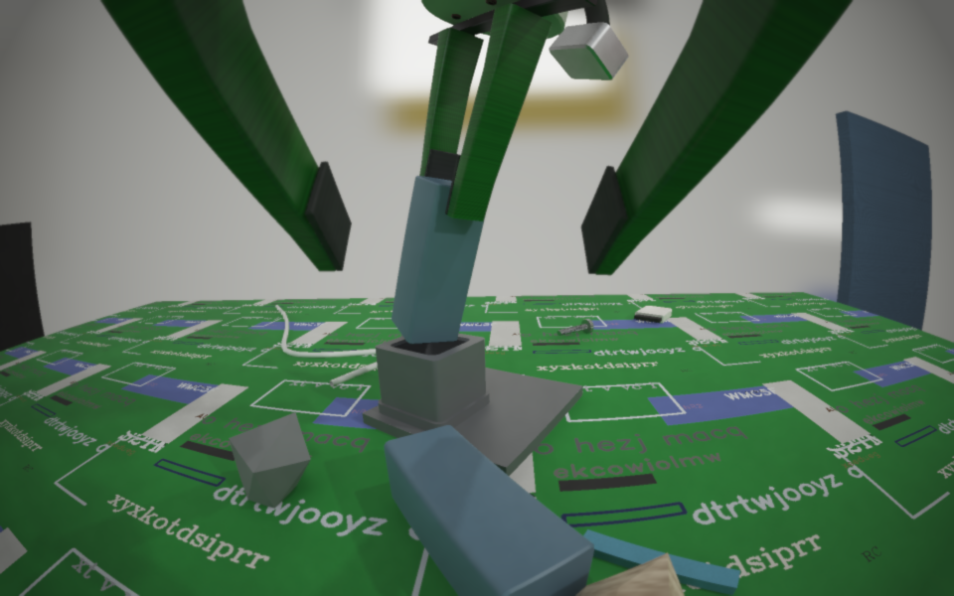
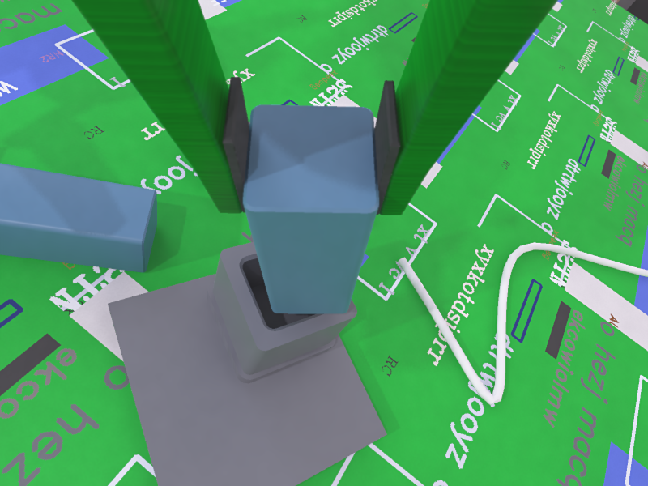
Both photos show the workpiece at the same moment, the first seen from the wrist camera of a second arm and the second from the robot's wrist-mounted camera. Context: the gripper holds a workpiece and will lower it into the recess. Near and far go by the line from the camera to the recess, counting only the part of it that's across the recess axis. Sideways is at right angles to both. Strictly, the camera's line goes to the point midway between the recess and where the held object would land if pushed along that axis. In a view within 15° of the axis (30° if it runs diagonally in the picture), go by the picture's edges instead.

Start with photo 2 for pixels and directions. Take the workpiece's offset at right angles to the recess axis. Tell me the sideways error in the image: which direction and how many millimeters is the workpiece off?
Right, 6.0 mm

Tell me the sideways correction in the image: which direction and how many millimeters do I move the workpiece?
Left, 6.0 mm

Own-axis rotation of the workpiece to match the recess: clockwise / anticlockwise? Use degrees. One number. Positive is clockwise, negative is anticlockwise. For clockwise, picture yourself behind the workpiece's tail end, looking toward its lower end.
-25

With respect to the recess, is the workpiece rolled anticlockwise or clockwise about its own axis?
clockwise

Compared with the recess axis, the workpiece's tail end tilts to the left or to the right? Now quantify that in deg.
11° left

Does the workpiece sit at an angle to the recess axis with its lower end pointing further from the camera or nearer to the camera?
further

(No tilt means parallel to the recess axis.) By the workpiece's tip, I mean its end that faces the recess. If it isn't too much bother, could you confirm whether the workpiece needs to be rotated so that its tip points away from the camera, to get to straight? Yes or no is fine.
No

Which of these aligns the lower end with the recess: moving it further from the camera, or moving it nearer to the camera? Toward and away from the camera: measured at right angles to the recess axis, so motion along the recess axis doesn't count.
nearer

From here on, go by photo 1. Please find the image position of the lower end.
[423, 330]

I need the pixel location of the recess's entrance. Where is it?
[430, 342]

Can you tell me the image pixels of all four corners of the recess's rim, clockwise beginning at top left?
[390, 345], [427, 332], [469, 339], [433, 355]

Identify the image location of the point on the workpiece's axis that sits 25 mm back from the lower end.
[431, 288]

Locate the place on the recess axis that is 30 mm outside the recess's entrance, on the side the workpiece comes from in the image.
[427, 287]

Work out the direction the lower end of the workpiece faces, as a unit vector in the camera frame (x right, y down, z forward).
[-0.22, 0.91, 0.34]

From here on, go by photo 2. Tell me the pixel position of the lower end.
[310, 277]

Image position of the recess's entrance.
[289, 283]

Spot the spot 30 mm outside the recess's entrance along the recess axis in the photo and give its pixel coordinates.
[310, 245]

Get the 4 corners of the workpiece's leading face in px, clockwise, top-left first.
[276, 245], [345, 246], [346, 312], [273, 312]

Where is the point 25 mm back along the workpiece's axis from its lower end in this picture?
[310, 252]

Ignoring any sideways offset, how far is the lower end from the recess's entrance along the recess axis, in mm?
5.4 mm

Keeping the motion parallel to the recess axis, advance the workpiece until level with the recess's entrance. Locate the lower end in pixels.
[306, 283]

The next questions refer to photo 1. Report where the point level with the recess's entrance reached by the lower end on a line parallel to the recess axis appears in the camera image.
[424, 339]

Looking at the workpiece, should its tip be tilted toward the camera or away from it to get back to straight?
toward

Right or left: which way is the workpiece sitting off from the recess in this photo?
left

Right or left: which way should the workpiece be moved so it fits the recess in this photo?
right
